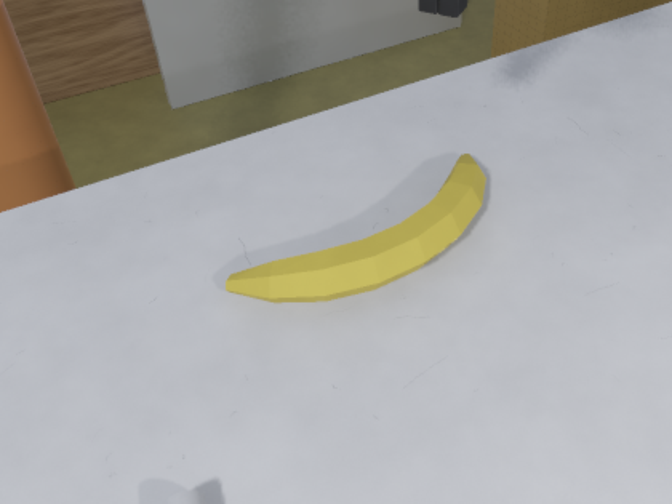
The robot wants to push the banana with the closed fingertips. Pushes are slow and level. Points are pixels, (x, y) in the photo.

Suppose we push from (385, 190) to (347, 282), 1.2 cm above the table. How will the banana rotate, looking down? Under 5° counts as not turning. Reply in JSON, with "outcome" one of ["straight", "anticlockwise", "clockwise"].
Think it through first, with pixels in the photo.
In the photo, it goes mostly down.
The center of mass is at (395, 237).
The push's line passes left of the center of mass.
Pushing down, left of the center of mass, turns it counterclockwise.
Answer: {"outcome": "anticlockwise"}
